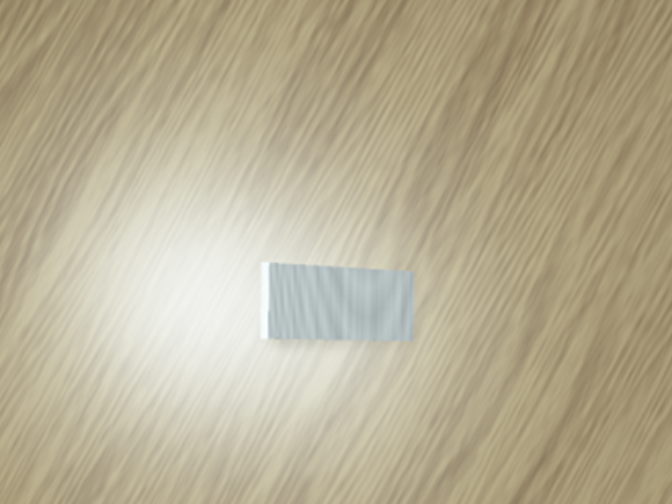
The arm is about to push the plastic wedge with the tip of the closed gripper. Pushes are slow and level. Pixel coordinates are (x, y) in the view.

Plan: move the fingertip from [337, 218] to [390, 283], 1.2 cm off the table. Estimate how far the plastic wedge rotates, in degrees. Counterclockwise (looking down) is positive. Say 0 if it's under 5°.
-15
